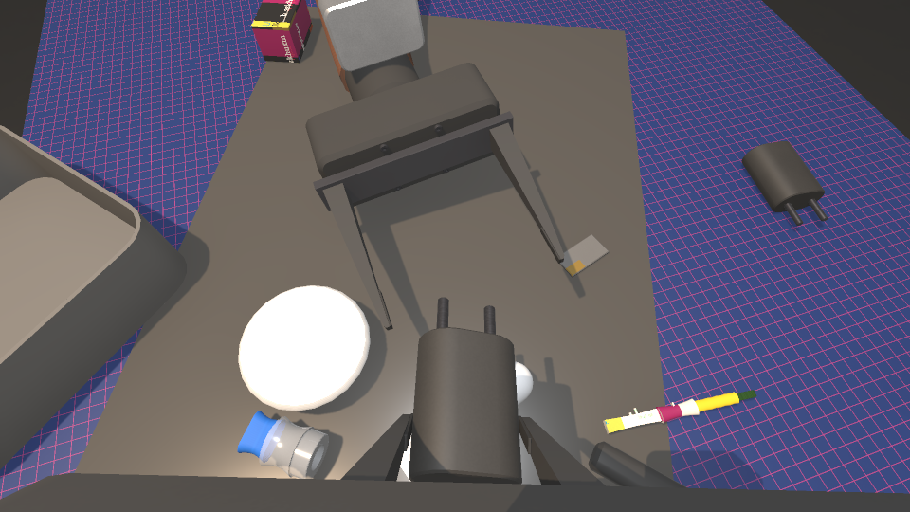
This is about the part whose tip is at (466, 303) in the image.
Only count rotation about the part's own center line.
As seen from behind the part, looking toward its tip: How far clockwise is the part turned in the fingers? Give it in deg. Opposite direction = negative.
17
